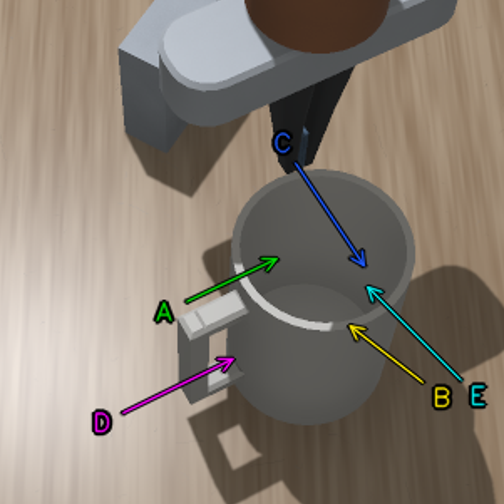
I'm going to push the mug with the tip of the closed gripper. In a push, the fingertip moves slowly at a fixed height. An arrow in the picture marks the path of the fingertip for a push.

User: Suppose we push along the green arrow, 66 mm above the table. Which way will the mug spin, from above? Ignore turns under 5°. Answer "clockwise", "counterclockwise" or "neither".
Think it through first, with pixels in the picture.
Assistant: The push goes from (186, 301) to (276, 258).
In the picture, it goes mostly right.
The center of mass is at (300, 315). Projected to the push's height, it's at (303, 295).
The push's line passes above the center of mass.
Pushing right, above the center of mass, turns it clockwise.
Answer: clockwise
